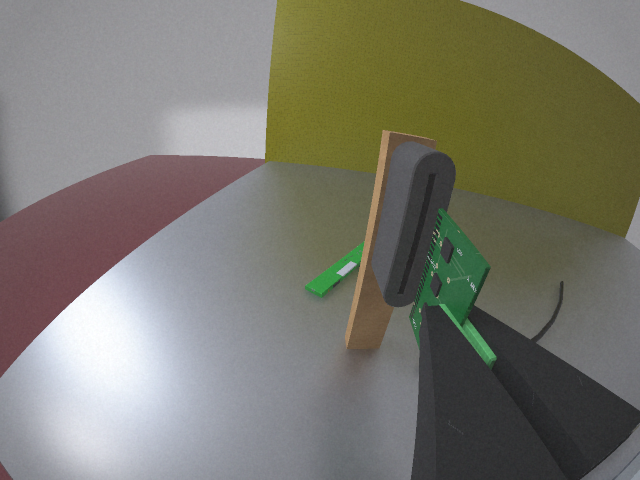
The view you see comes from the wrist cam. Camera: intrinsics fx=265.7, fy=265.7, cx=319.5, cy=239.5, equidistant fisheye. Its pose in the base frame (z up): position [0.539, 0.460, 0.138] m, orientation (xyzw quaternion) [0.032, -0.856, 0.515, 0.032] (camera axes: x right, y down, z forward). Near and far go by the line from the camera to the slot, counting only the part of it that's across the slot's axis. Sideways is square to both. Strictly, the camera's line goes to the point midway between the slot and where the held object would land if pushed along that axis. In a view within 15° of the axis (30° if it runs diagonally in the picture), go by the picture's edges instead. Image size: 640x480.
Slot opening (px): [417, 241]
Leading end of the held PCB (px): [424, 270]
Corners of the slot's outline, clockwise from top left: [430, 174], [436, 175], [403, 295], [397, 295]
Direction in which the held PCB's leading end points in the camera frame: [-0.01, -0.53, 0.85]
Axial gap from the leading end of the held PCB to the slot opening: 8 mm
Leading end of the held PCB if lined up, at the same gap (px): [424, 251]
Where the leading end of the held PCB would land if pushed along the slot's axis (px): [417, 259]
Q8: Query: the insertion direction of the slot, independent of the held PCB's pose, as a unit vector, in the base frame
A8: [0.07, -1.00, 0.00]
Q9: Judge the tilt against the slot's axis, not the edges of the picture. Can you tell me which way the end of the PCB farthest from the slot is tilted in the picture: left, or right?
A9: Left
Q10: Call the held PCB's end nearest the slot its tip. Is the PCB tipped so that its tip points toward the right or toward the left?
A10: Its tip points toward the right.
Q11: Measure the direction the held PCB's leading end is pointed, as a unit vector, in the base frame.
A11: [0.04, -1.00, 0.08]
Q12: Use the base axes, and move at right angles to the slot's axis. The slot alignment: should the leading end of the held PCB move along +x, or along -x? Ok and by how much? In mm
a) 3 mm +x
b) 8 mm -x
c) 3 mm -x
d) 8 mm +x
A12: a
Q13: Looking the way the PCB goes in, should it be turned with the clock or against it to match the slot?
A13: With it
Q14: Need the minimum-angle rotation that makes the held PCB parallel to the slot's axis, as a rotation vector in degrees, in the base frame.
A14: [4, 0, 2]
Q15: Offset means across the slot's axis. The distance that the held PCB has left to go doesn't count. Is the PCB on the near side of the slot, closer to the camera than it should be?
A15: No
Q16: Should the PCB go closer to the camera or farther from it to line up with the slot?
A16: Closer
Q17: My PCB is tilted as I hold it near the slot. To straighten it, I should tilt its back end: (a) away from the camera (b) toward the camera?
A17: b
